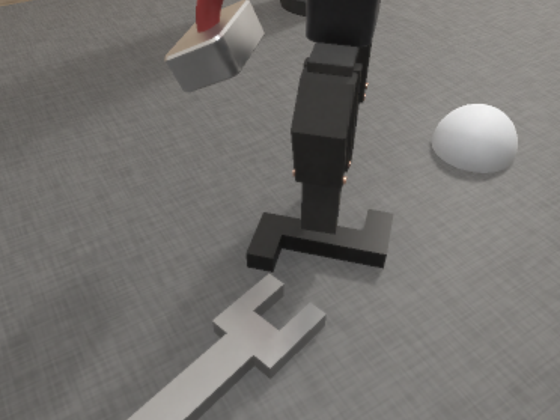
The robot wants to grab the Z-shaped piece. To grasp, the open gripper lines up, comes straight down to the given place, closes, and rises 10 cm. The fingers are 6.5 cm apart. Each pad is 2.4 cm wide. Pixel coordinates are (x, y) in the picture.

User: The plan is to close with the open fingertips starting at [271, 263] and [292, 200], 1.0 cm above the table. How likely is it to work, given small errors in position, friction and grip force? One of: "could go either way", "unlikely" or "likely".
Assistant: could go either way
